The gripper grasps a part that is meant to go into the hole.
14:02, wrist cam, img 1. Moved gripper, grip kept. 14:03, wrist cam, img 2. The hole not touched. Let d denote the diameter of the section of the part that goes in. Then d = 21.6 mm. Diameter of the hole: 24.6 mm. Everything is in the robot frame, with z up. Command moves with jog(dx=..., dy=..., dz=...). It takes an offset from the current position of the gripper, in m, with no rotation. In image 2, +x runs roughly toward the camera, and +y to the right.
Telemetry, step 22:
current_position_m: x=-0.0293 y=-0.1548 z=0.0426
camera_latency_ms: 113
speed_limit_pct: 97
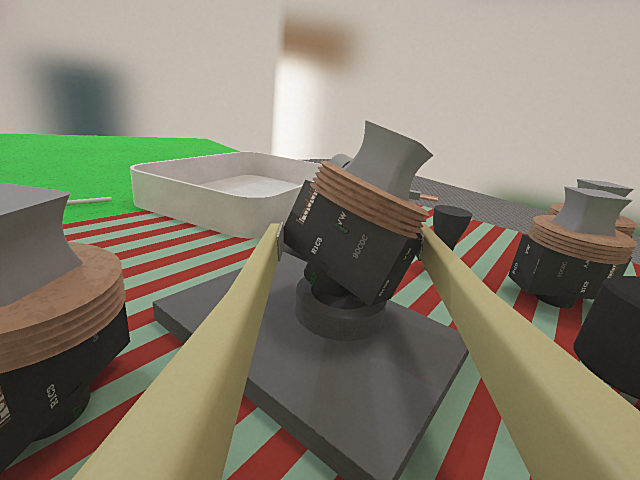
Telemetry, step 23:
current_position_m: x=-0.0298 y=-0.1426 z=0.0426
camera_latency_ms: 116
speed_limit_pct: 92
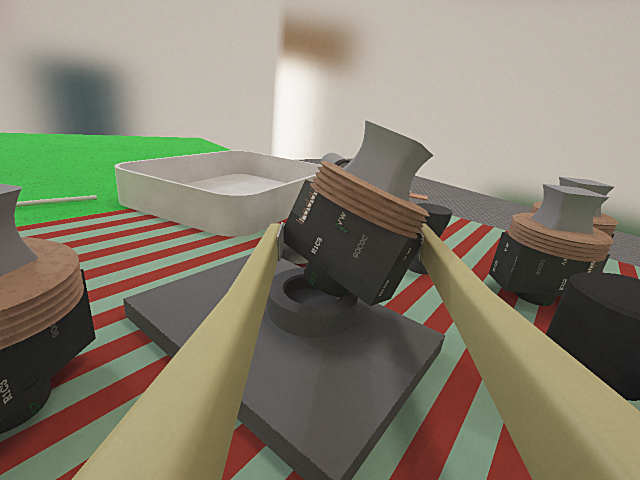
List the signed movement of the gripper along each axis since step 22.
x=-0.0005 y=0.0122 z=0.0000

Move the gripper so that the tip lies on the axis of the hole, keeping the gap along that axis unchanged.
jog(dx=-0.0005, dy=-0.0050, dz=0.0000)
